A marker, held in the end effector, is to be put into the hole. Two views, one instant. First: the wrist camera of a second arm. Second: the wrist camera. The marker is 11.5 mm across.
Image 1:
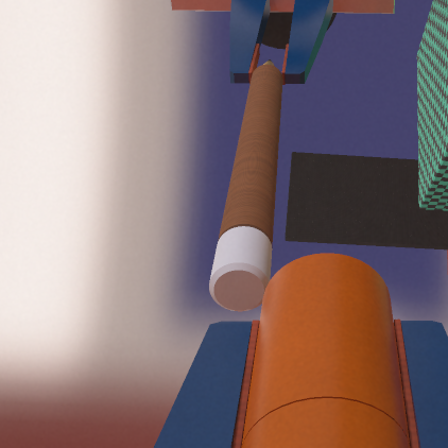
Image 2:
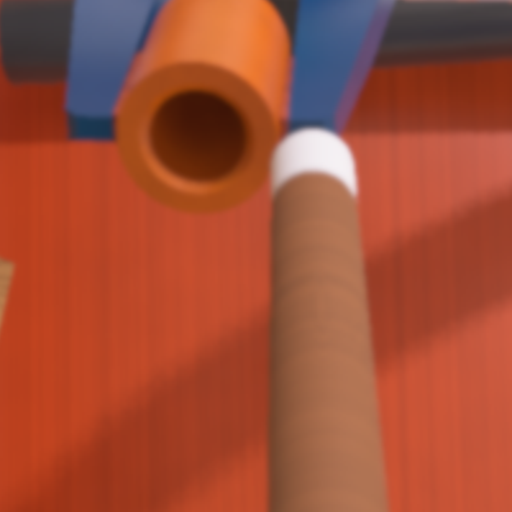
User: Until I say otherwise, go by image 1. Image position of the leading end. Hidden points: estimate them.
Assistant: (239, 290)
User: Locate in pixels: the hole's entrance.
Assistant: (326, 305)
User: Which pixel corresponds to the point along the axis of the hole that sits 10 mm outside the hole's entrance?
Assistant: (327, 272)
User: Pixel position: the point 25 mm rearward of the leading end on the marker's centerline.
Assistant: (248, 222)
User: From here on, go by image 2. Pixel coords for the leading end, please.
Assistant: (312, 166)
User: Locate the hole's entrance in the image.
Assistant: (197, 139)
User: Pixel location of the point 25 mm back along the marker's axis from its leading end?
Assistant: (315, 242)
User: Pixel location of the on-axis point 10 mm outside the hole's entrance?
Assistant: (190, 165)
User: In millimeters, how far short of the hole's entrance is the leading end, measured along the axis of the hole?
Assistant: 6.1 mm
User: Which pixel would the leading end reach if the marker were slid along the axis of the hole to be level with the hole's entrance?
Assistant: (313, 150)
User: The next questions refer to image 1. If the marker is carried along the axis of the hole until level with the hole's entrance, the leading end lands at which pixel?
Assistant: (234, 311)
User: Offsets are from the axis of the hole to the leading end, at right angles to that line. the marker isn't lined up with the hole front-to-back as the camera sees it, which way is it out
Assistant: back, away from the camera
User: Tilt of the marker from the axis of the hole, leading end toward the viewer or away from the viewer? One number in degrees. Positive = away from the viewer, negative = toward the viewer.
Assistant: -1
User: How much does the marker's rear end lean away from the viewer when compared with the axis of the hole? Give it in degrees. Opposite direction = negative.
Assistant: 1
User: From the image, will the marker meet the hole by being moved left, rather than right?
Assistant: No
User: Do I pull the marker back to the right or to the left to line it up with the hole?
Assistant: right
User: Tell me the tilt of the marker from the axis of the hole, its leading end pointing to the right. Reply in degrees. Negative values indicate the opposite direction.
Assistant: 2
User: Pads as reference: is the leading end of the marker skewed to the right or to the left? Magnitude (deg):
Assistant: right, 3 degrees
